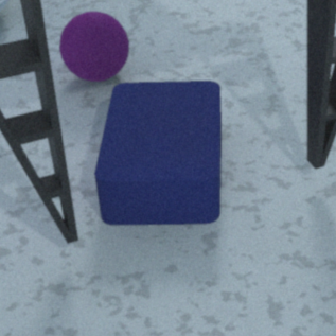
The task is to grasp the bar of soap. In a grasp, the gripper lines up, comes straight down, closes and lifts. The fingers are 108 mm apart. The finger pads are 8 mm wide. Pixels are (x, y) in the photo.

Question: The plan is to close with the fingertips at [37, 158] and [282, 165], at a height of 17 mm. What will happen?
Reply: It's held firmly, and lifts cleanly.
